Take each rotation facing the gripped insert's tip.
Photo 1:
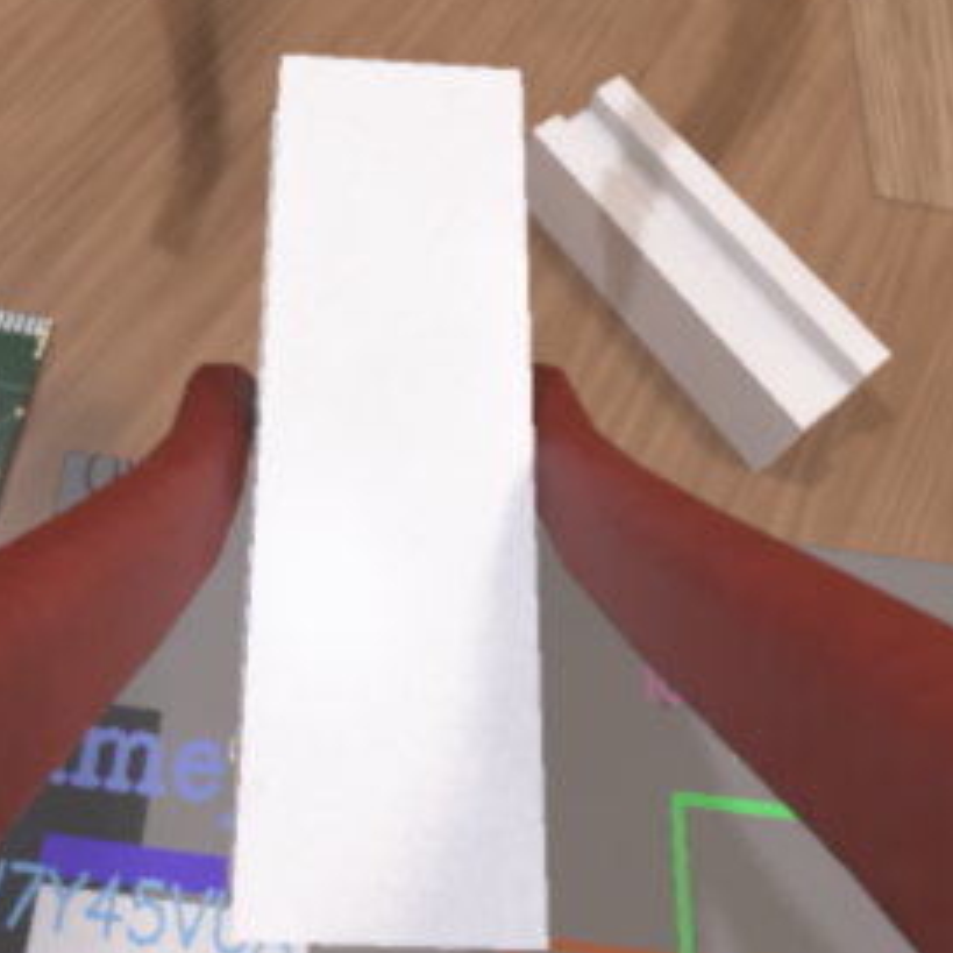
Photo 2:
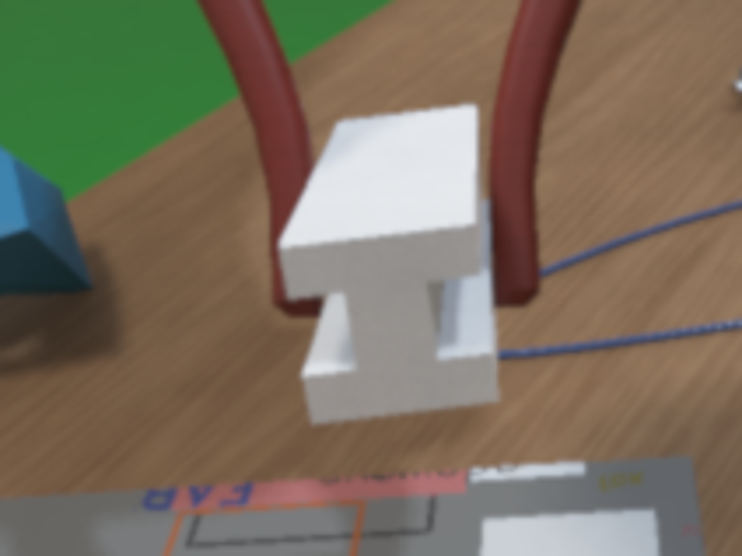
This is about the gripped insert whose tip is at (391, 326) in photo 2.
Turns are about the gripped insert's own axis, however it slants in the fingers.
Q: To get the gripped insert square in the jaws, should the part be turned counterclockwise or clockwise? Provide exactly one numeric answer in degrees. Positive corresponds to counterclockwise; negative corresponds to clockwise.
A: -5
